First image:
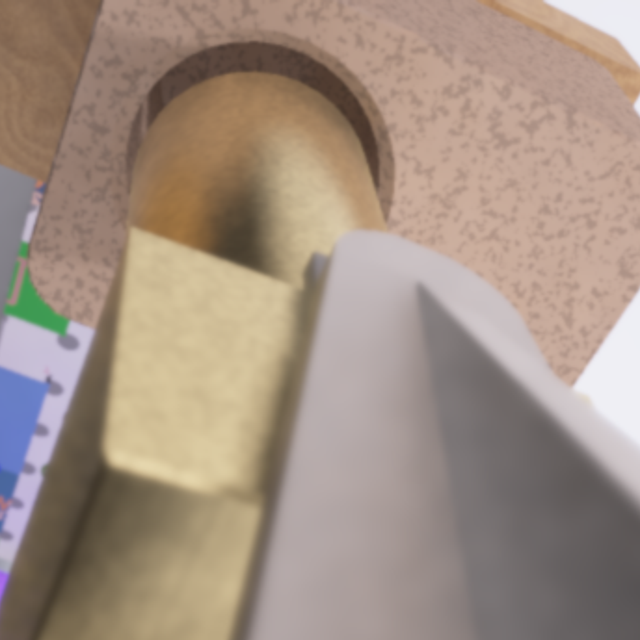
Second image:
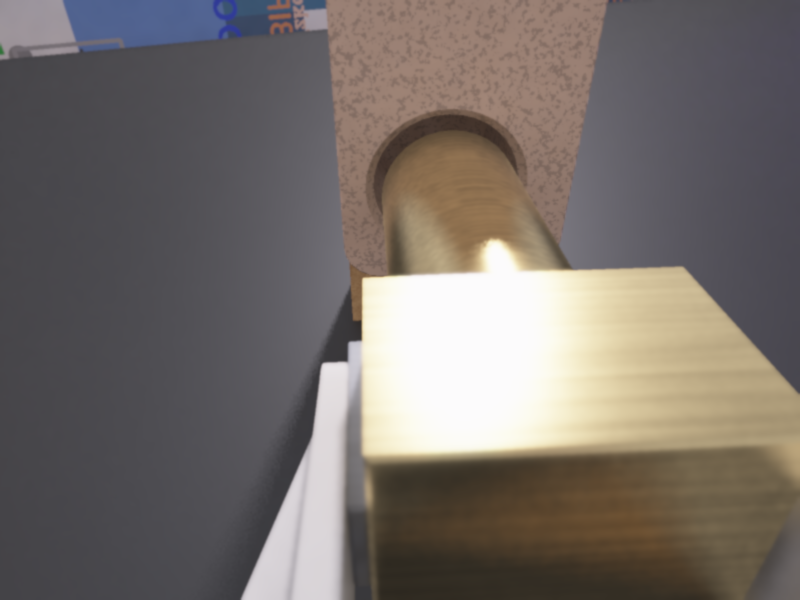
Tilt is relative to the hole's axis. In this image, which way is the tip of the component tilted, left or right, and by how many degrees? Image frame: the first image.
Left, 5.3 degrees
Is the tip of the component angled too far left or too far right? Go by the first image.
Too far left
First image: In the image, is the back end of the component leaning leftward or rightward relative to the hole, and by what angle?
Rightward, 5.3°
